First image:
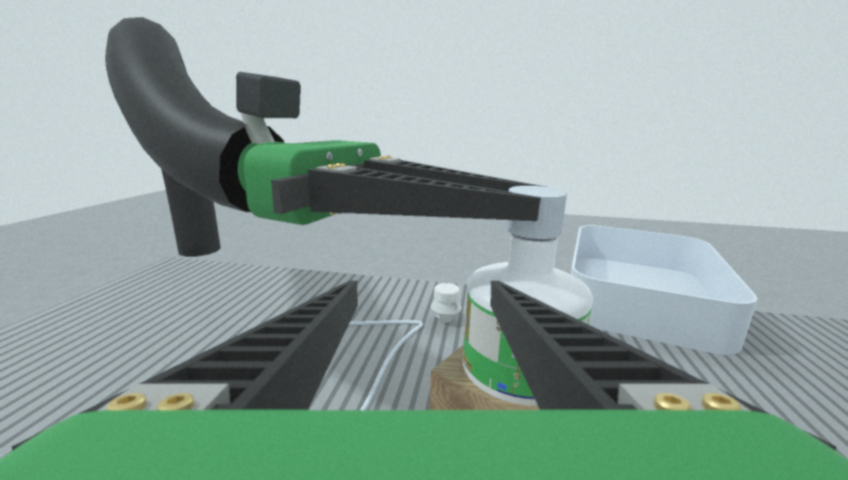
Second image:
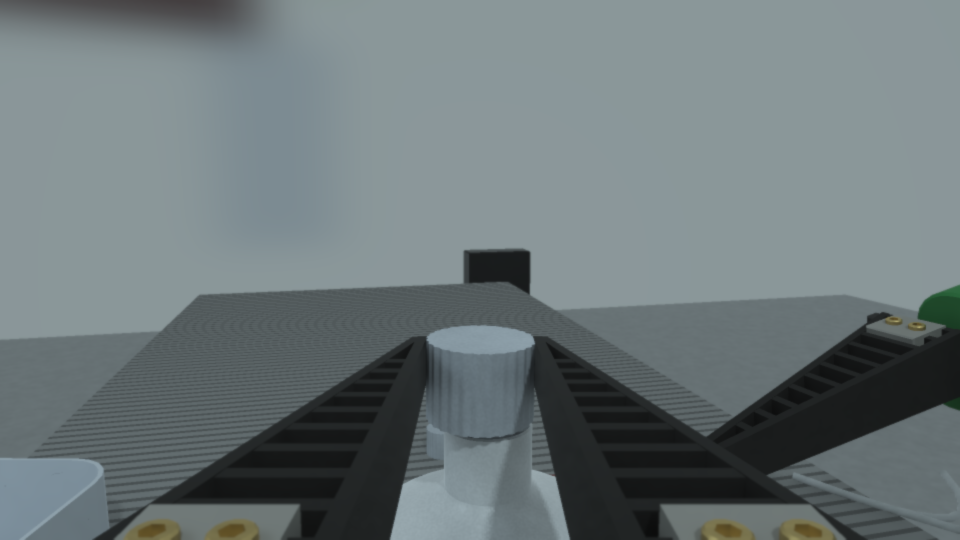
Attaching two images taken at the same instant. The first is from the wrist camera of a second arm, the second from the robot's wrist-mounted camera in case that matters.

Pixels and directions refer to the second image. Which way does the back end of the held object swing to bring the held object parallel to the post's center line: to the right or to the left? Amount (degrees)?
Left, 1 deg
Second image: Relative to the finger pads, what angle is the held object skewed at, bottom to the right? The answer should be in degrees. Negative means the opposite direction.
-1
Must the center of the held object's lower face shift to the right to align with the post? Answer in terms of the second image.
Yes
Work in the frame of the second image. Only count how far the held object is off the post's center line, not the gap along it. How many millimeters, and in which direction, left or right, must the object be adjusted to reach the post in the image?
2 mm, right
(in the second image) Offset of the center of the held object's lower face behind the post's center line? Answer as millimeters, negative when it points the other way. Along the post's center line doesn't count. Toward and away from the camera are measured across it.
-1
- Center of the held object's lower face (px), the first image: (533, 230)
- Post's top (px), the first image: (534, 235)
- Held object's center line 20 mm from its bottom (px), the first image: (537, 195)
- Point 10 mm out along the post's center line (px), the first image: (536, 218)
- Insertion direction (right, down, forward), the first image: [-0.02, 0.95, 0.31]
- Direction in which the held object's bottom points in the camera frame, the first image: [-0.02, 0.95, 0.32]
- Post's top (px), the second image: (487, 421)
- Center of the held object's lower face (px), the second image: (479, 415)
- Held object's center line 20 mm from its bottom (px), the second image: (481, 346)
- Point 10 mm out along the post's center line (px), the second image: (488, 387)
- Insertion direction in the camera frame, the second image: [0.00, 0.99, 0.15]
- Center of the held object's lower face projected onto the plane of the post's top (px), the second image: (479, 423)
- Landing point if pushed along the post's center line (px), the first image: (532, 234)
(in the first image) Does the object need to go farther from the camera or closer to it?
Closer to the camera, by 2 mm.
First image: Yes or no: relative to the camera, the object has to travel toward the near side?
Yes
